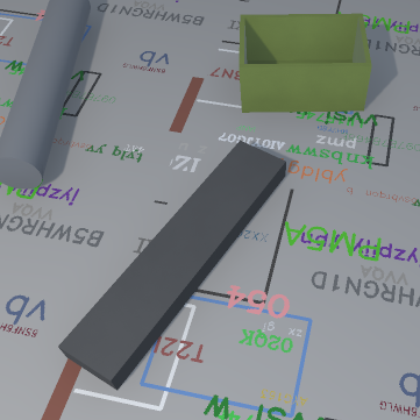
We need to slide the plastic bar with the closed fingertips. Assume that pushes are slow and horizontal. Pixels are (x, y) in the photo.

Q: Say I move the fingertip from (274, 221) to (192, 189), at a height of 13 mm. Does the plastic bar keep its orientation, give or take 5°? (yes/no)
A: no

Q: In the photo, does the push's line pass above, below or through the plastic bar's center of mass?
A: Above it

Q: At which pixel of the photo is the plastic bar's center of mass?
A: (186, 250)

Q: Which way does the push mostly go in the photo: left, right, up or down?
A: left
